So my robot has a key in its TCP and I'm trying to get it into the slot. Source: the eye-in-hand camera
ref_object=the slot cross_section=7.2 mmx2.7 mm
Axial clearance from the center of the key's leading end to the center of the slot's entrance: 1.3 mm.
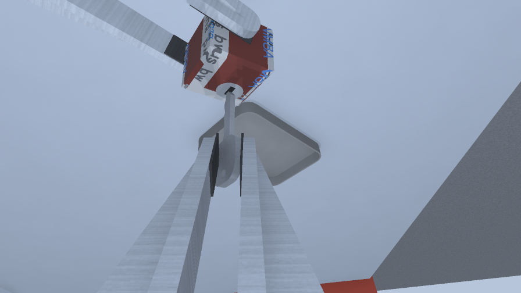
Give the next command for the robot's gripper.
It's lined up and straight, so push it straight in.
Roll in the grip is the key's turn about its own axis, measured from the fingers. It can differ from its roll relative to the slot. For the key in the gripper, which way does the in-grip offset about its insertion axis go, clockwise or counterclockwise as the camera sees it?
clockwise
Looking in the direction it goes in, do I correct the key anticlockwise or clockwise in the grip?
anticlockwise
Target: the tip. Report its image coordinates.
(229, 93)
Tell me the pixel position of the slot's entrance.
(229, 91)
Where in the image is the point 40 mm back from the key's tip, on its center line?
(227, 172)
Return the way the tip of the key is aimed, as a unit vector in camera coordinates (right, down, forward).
[-0.01, -0.90, 0.44]
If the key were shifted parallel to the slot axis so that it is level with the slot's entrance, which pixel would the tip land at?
(229, 91)
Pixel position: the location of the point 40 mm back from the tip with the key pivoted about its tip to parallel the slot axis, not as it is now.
(226, 172)
